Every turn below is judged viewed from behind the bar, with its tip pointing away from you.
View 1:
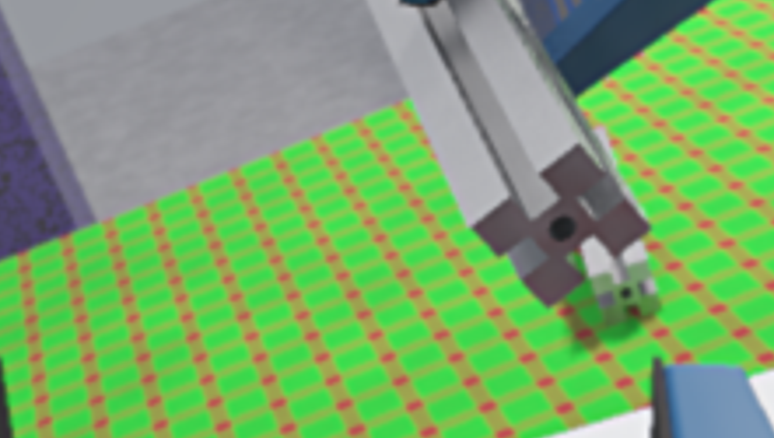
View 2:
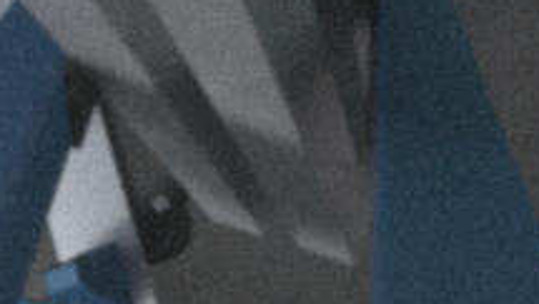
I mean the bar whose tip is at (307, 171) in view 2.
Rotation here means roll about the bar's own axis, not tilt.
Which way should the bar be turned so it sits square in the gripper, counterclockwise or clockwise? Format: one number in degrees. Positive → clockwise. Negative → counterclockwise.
-18
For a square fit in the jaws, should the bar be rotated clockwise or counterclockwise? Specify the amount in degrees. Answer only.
counterclockwise, 18 deg
